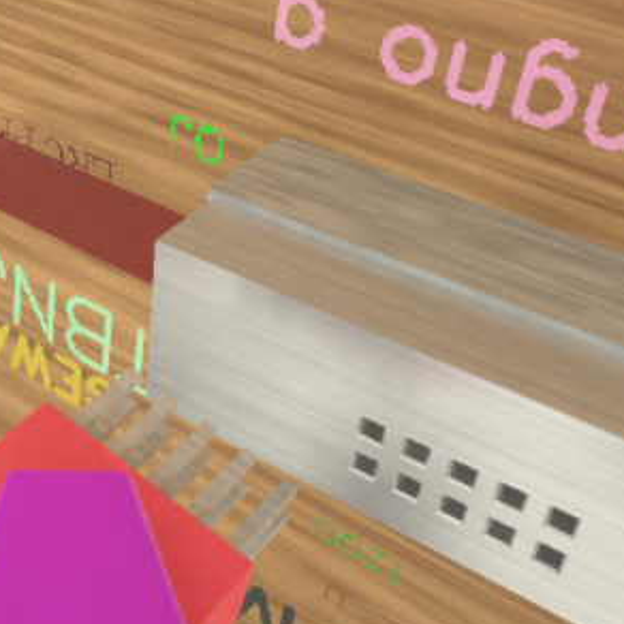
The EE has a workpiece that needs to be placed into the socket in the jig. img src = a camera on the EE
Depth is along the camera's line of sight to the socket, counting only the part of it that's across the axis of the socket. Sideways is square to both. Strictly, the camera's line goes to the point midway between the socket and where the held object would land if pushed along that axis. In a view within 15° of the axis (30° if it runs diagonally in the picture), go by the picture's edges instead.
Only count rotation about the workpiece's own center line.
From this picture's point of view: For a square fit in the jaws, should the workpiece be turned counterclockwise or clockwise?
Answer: Counterclockwise
